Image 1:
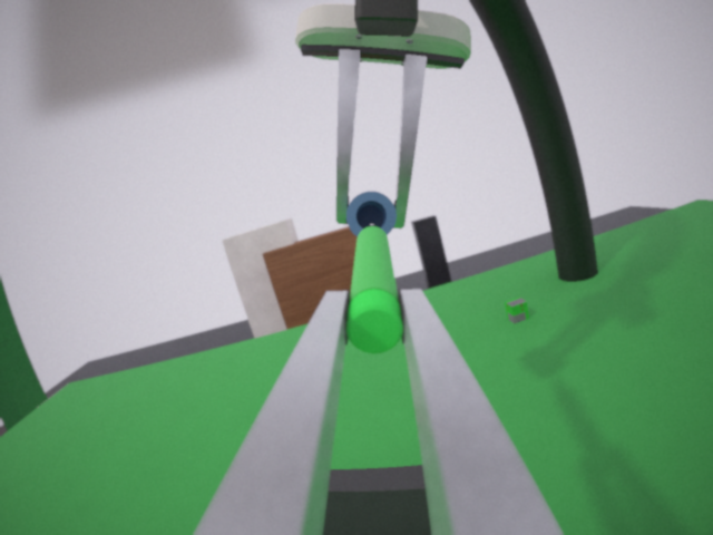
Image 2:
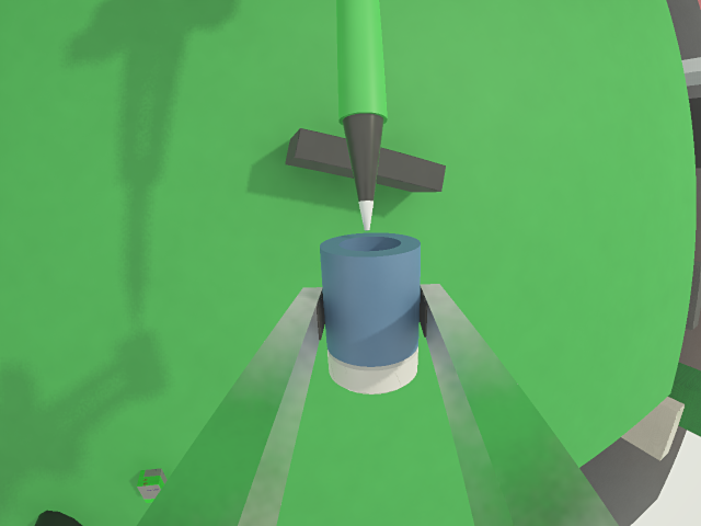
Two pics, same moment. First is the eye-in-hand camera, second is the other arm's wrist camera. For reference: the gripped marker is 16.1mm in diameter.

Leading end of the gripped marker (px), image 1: (372, 225)
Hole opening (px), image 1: (371, 215)
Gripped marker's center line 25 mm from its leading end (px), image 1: (372, 235)
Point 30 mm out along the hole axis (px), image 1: (372, 213)
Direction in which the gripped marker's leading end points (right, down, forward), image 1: [0.03, -0.34, 0.94]
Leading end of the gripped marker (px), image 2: (367, 230)
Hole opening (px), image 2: (370, 243)
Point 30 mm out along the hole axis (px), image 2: (366, 143)
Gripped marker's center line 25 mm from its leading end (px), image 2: (364, 154)
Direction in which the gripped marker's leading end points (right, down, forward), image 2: [0.03, 1.00, 0.03]
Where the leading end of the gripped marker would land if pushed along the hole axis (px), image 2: (367, 239)
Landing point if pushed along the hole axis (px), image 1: (372, 225)
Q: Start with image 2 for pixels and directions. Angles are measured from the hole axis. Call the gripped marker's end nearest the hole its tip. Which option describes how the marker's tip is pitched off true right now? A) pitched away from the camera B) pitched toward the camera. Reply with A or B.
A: B
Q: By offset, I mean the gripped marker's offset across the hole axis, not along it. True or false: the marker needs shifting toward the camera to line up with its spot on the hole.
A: True
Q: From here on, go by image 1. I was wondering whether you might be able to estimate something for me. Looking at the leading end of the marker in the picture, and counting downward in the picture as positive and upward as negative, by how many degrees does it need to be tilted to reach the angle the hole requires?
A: +15°
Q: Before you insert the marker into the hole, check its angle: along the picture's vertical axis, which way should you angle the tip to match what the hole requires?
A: Down
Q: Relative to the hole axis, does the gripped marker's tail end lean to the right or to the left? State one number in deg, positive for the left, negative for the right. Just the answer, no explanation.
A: +1
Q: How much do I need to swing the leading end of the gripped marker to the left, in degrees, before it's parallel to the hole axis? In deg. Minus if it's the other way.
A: +1
